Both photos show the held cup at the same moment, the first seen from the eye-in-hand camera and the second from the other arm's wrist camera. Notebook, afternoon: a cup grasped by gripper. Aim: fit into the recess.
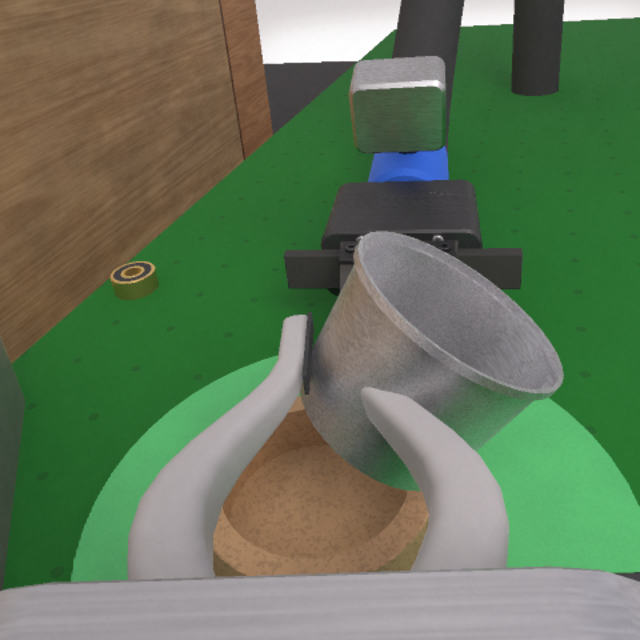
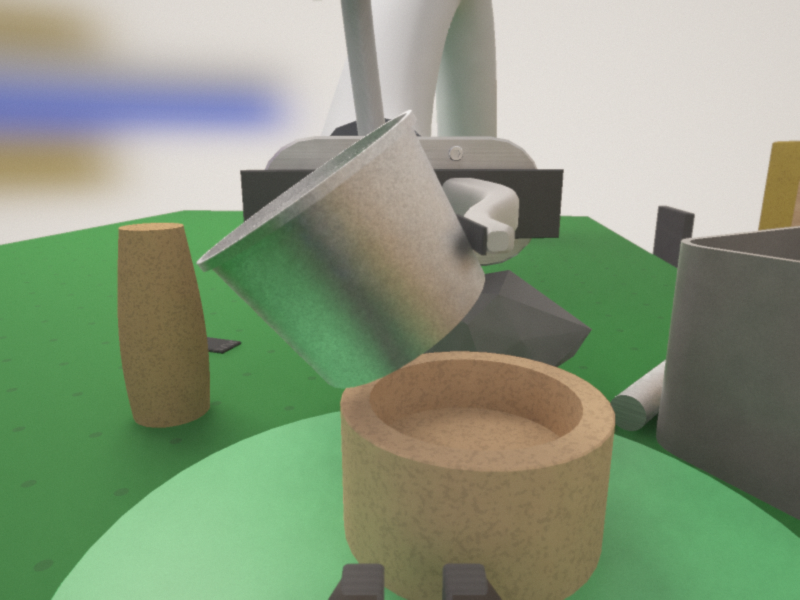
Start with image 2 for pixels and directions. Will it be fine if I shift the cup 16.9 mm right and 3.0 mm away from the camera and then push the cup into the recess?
No. Tilt the cup's upper end 33 deg right and 10 deg away from the camera, pivoting on its bottom. Then make that move, and push it straight in.
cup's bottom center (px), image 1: x=375, y=415
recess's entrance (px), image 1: x=314, y=473
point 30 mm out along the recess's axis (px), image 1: x=301, y=383
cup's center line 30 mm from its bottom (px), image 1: x=443, y=325
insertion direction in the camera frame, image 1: [0.09, 0.89, 0.45]
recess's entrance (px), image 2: x=473, y=396
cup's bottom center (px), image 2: x=402, y=321
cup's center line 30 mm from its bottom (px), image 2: x=323, y=212
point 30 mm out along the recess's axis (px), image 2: x=478, y=273
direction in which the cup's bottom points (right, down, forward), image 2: [0.55, 0.77, 0.31]
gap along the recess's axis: 19.2 mm
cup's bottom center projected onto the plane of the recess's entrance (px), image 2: x=401, y=399
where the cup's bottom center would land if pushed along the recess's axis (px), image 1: x=380, y=471
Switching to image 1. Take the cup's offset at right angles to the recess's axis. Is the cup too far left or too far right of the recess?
right
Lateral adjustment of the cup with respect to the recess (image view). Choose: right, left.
Left
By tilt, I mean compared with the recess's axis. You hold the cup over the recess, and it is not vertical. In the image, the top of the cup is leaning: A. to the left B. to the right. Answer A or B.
B
